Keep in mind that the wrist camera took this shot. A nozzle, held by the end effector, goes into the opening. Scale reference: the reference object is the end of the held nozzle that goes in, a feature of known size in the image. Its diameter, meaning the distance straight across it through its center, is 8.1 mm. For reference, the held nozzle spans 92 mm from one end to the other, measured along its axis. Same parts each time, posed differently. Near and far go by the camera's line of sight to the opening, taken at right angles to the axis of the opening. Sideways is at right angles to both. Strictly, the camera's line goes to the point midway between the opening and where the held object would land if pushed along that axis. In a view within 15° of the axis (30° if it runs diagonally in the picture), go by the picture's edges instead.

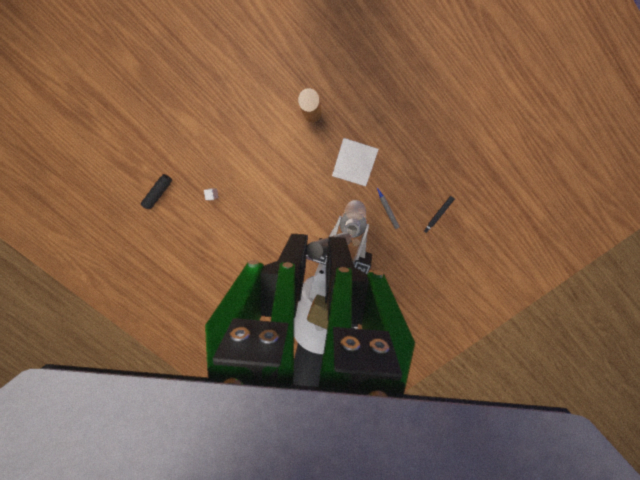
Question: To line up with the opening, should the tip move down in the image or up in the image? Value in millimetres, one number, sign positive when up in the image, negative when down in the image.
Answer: 3.4
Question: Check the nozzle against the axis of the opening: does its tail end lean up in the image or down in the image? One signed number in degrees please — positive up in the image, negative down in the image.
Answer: 8.7
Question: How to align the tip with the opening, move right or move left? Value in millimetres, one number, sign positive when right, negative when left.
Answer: 0.5
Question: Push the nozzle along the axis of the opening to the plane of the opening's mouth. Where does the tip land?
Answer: (351, 233)
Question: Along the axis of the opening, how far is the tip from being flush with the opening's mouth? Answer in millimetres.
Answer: Unclear when looking along the axis: roughly 5 to 32 mm. A side view would settle it.

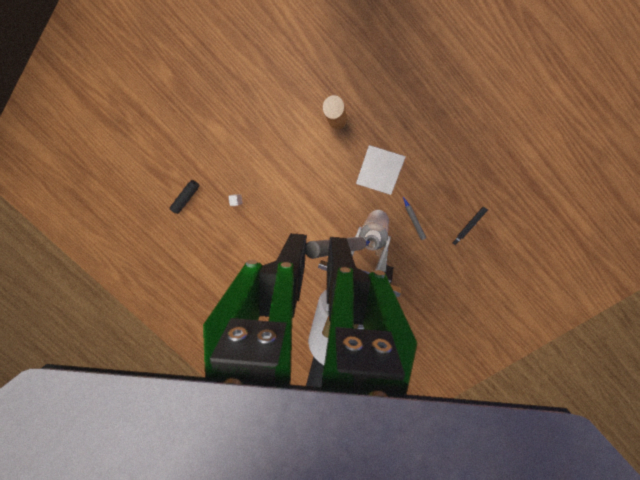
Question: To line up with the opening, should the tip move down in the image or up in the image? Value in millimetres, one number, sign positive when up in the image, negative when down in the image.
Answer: -1.4
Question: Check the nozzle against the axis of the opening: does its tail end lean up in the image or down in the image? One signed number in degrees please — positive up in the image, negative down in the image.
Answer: 9.4
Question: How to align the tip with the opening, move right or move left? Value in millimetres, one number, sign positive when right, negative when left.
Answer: 1.8
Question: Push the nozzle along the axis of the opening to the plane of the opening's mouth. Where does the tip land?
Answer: (369, 241)
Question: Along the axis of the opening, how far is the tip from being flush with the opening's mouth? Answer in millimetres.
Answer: Unclear when looking along the axis: roughly 0 to 23 mm. A side view would settle it.

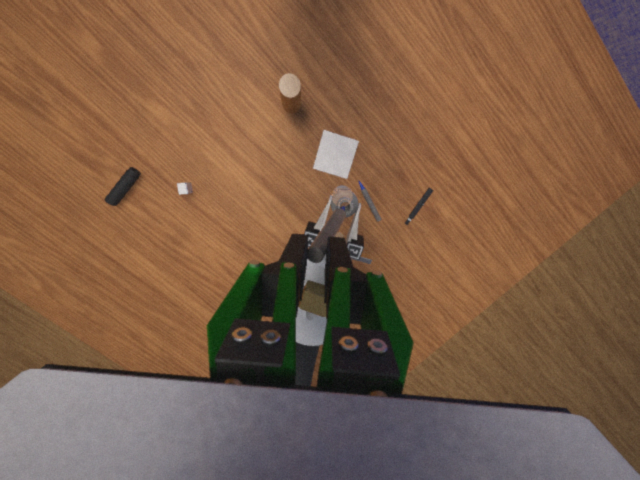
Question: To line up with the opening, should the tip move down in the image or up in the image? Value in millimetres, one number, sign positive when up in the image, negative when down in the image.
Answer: -0.7
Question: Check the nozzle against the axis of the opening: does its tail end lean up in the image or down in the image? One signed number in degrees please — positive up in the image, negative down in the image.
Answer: -11.6
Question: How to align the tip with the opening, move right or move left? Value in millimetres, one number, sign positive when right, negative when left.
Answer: 1.3
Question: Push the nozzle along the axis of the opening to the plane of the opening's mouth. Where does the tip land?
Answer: (343, 206)
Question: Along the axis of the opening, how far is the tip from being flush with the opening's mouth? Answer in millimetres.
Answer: Unclear when looking along the axis: roughly 0 to 24 mm. A side view would settle it.

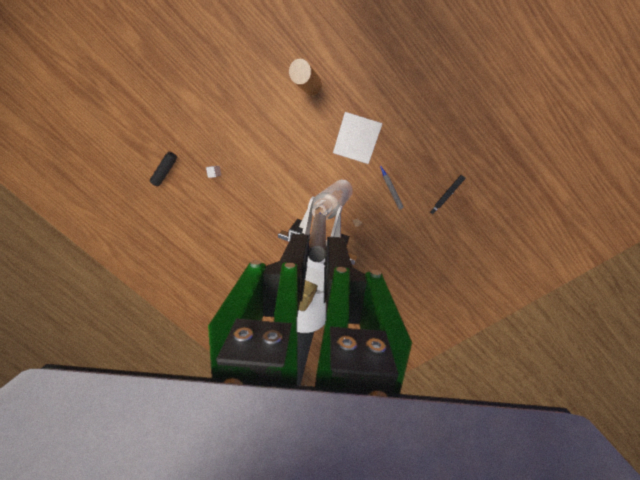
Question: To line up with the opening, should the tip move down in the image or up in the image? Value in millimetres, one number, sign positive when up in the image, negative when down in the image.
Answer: 0.3
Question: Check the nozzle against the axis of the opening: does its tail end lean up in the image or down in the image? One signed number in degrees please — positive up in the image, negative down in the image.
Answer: -0.7
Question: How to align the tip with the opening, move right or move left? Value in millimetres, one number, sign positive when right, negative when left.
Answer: -1.6
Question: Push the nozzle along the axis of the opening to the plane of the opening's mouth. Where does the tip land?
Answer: (320, 212)
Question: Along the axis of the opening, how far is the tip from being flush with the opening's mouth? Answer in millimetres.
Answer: Unclear from this far: roughly 0 to 22 mm. A closer look would help.

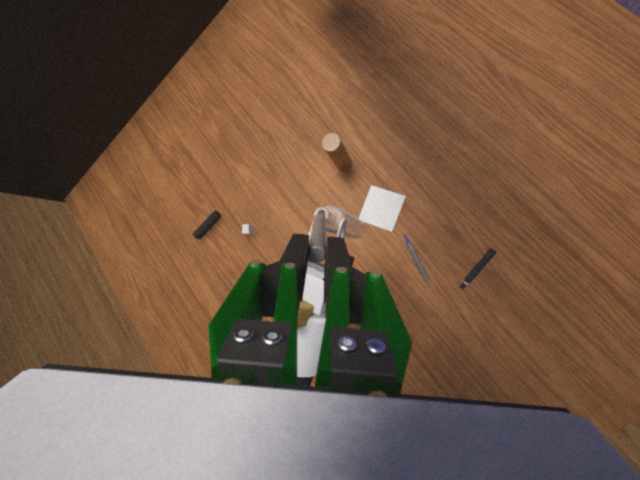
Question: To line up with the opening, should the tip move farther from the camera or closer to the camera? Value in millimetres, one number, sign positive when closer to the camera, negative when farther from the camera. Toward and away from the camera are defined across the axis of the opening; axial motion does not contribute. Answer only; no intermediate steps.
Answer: -2.1
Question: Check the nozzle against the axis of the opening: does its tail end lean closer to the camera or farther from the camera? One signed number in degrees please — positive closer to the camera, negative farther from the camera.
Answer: 30.8
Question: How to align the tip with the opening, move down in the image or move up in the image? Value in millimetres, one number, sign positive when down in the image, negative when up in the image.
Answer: 0.9
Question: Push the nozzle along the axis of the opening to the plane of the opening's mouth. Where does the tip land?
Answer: (323, 214)
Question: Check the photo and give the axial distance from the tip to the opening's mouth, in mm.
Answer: 6.7 mm
